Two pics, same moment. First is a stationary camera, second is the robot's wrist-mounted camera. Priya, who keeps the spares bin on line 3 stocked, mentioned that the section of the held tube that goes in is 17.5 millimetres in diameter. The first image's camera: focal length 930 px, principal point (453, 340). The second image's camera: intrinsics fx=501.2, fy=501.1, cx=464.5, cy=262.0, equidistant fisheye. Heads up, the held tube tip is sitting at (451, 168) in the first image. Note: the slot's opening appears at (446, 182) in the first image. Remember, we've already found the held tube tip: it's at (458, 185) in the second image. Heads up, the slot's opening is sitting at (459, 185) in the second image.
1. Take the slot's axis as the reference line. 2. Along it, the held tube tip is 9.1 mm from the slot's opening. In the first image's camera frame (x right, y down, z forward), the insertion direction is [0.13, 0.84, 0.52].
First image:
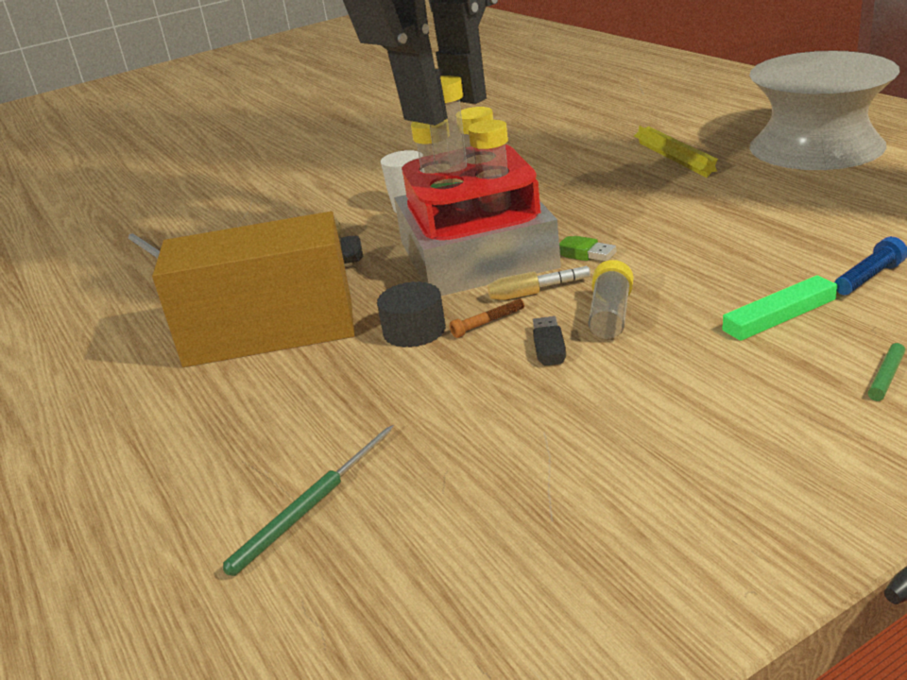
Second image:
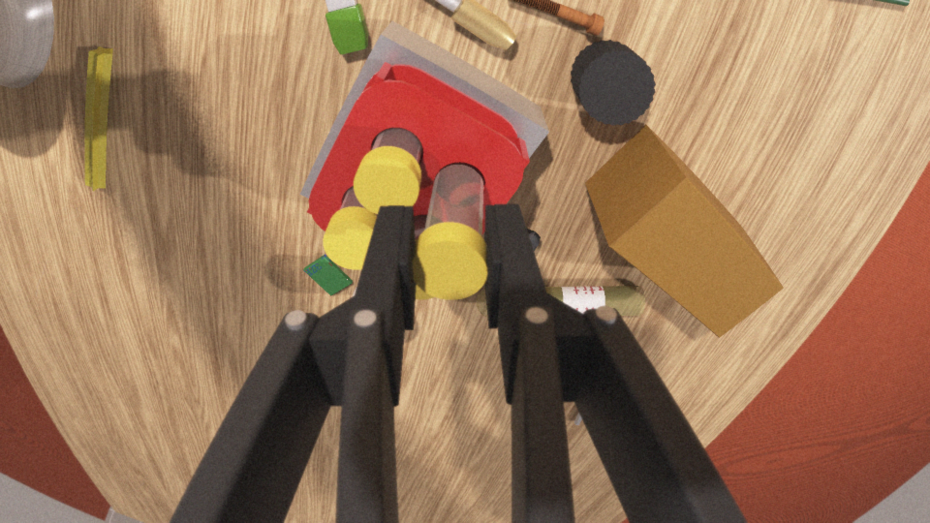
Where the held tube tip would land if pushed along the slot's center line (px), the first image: (453, 183)
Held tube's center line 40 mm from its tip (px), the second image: (450, 254)
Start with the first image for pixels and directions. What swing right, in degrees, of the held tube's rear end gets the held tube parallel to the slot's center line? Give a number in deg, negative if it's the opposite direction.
-1
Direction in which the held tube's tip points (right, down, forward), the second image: [0.05, -0.62, 0.78]
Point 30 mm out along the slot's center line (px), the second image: (457, 230)
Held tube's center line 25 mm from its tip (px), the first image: (445, 123)
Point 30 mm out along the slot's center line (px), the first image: (439, 130)
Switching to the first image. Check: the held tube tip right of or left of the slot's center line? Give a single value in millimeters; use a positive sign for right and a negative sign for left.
3
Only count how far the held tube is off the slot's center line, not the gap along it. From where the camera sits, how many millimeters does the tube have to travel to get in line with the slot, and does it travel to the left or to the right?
3 mm, to the left
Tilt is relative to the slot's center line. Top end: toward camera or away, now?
away
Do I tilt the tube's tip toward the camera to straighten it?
No.
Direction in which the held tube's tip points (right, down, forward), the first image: [0.11, 0.87, 0.49]
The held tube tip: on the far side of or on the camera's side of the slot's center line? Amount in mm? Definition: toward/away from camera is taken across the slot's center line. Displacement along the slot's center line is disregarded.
Camera's side, 4 mm
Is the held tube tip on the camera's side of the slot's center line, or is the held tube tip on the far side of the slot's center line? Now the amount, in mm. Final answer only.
Camera's side, 4 mm
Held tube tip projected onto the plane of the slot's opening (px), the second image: (459, 173)
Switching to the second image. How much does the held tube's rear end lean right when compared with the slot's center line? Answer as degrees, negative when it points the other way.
-2
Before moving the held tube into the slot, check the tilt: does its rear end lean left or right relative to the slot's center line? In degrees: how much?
Left, 2°
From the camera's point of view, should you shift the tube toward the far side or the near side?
The far side
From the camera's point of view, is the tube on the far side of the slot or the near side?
The near side
